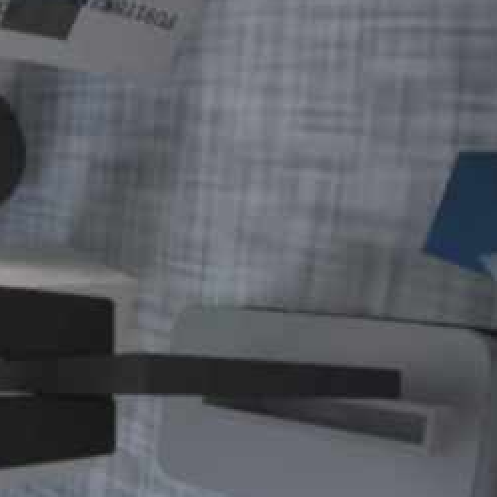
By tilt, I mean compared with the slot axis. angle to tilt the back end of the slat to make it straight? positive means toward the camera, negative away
+6°
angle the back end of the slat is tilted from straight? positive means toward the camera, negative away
-6°
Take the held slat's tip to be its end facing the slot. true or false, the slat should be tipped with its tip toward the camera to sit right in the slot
false
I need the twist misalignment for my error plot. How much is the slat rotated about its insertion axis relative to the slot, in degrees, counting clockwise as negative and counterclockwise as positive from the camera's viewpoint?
7°
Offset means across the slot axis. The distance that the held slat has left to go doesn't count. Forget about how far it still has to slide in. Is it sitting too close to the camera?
Yes
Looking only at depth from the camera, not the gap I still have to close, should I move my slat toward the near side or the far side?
Toward the far side.
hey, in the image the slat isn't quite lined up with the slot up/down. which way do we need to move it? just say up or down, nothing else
down
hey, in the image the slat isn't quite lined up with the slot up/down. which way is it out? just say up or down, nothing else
up
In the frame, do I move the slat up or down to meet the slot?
down
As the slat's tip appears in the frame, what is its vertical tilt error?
Tip tilted up
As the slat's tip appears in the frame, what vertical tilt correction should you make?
Tip tilted down
